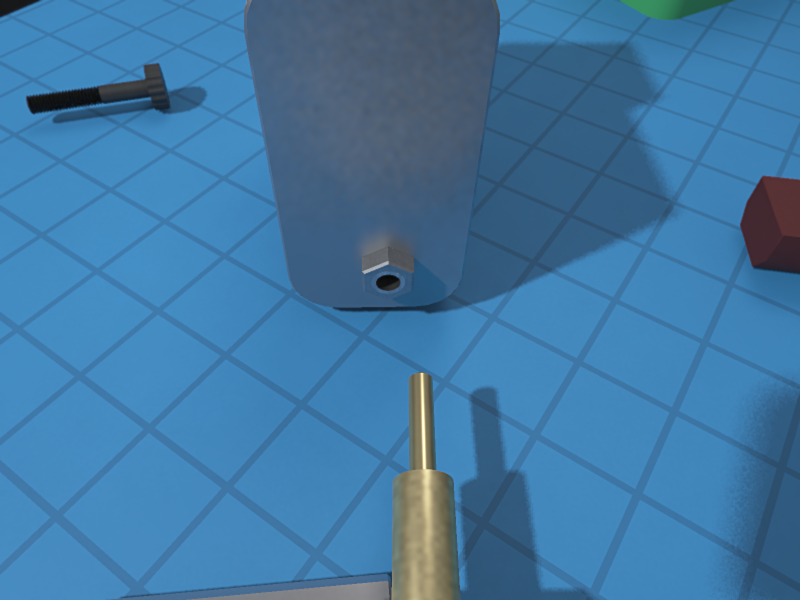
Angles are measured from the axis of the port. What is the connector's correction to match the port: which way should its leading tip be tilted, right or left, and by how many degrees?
Left, 2 degrees
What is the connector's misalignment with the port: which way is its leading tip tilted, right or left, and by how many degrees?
Right, 2 degrees
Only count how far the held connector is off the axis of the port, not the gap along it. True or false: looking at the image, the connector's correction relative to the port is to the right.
False
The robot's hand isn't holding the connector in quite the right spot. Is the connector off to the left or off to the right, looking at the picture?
It's off to the right.
